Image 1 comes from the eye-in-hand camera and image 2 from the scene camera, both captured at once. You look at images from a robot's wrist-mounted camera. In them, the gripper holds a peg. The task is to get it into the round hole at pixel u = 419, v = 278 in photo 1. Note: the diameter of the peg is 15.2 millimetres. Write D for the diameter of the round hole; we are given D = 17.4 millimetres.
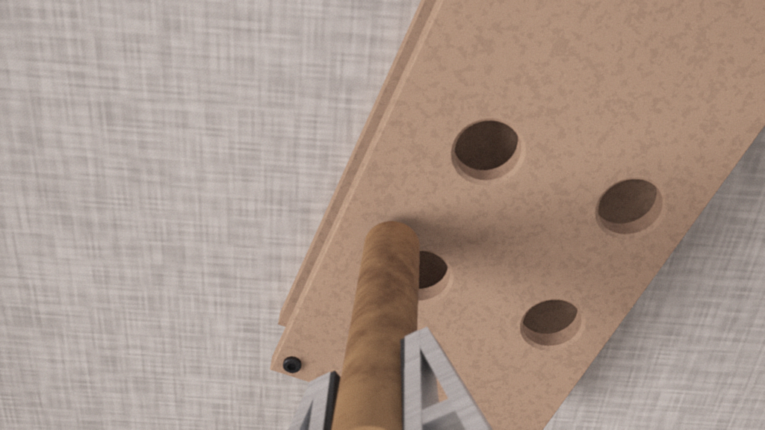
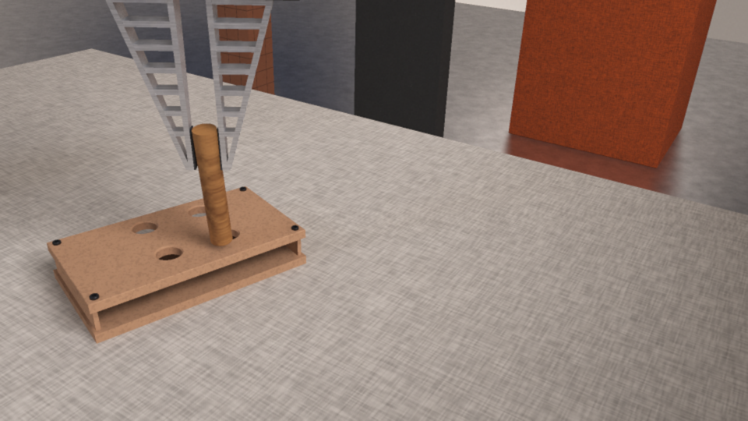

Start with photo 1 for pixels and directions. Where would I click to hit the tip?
[391, 246]
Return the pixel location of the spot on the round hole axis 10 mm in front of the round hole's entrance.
[420, 299]
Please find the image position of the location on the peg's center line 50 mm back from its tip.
[381, 346]
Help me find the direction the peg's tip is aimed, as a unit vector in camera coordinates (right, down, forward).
[0.06, -0.40, 0.91]
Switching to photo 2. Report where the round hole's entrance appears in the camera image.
[226, 233]
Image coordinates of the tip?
[221, 239]
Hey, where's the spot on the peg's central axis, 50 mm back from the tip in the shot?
[212, 179]
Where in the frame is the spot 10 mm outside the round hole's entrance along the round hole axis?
[225, 221]
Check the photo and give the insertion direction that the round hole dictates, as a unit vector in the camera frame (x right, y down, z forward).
[-0.03, 0.88, 0.47]
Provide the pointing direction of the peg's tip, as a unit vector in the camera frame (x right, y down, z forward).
[-0.02, 0.81, 0.59]
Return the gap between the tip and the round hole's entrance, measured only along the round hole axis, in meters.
0.0052 m
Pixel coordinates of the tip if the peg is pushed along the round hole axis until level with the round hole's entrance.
[222, 245]
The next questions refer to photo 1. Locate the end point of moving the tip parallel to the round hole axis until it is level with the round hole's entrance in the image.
[391, 236]
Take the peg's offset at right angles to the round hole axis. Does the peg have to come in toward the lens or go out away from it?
out
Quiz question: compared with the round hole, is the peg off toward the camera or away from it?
Toward it
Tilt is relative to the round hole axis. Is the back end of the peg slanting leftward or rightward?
It slants leftward.
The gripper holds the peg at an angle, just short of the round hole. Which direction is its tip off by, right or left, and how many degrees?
Right, 3 degrees
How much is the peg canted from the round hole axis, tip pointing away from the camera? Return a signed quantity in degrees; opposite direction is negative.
7
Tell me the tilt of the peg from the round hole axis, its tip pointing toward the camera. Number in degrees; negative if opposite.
-7
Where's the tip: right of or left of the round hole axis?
Left
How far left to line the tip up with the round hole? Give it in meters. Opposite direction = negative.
-0.0073
